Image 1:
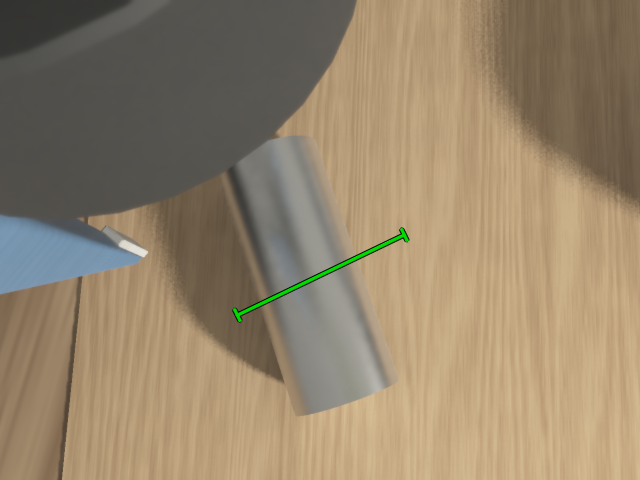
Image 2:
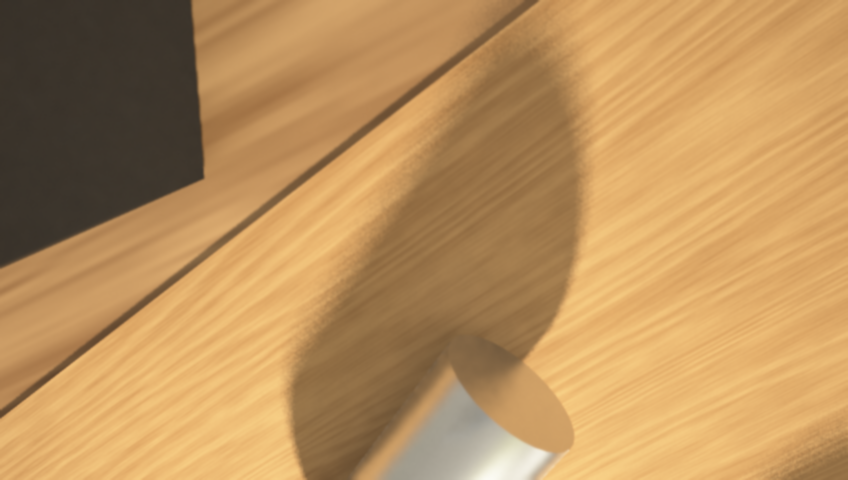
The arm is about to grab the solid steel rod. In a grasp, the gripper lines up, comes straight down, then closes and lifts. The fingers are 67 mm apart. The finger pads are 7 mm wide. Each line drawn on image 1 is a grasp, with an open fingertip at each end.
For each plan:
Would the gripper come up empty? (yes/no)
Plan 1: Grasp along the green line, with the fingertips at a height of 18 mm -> no
